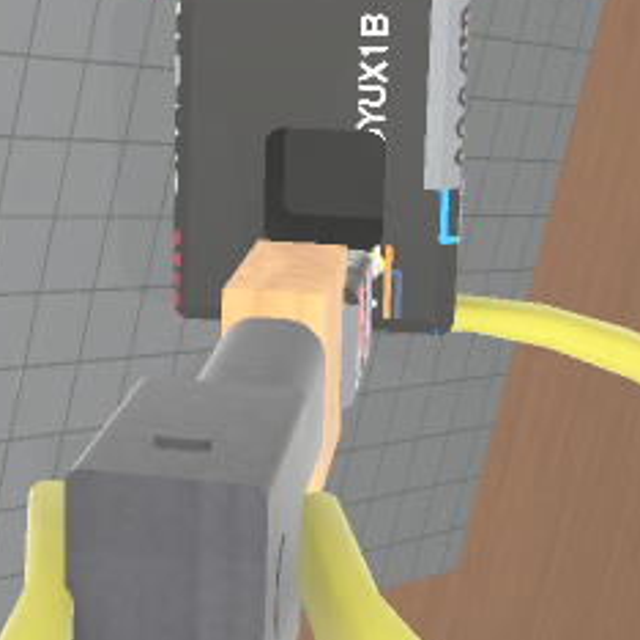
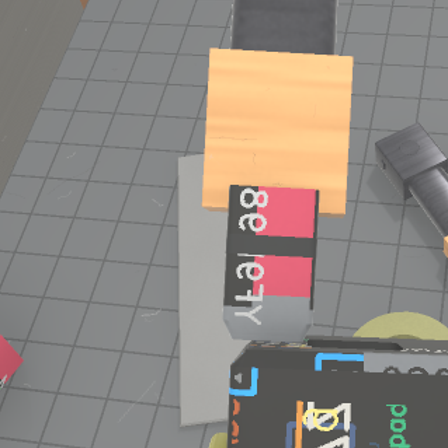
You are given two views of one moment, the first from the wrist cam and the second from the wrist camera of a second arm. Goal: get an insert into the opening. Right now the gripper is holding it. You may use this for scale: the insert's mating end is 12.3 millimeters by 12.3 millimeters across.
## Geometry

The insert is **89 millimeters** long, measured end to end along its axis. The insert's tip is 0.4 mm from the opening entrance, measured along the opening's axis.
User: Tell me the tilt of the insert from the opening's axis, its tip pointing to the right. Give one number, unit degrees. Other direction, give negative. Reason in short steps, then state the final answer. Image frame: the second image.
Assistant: Tip at [268, 338]
30 mm back along its center line: [279, 127]
If it were straight, that would be at [276, 127]
The difference has a component of 2.3 px to the right
At about 7.06 px/mm, that's 2.3 / 7.06 = 0.3 mm
Its tail end leans asin(0.3 / 30) = 1° that way, so its tip points to the left
So: -1

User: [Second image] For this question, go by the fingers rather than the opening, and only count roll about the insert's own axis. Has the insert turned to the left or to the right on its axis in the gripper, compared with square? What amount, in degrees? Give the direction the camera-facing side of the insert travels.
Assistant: 3° right

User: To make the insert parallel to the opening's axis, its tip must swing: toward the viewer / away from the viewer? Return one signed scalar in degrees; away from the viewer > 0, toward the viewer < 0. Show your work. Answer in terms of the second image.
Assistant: If it were straight, the insert would be seen about 85° from end-on
It's seen about 86° from end-on
Its tail end leans 86 - 85 = 1° away from the viewer, so its tip points toward the viewer
So: 1

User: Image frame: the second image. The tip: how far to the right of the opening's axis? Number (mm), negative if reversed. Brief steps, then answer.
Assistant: Tip at [268, 338], opening at [354, 344]
Gap along the axis ≈ 0.4 mm
Pushed straight in, it lands at [268, 341]
Its miss has a component of 86.3 px to the left
Scale that way ≈ 7.06 px/mm
Offset = 86.3 / 7.06 = 12.2 mm
So: -12.2
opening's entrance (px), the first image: [323, 189]
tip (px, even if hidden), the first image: [317, 297]
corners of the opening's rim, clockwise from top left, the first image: [265, 127], [386, 132], [382, 250], [263, 244]
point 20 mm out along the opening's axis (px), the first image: [303, 225]
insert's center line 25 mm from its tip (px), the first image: [290, 355]
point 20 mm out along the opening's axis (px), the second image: [360, 204]
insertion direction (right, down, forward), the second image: [-0.04, 1.00, 0.00]
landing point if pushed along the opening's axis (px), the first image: [318, 296]

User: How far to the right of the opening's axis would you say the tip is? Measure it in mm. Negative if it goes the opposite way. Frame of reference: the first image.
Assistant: -0.3

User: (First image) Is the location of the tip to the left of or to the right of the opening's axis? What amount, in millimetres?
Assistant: 0.3 mm left

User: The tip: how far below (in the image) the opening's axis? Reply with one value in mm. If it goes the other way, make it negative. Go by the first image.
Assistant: 12.2
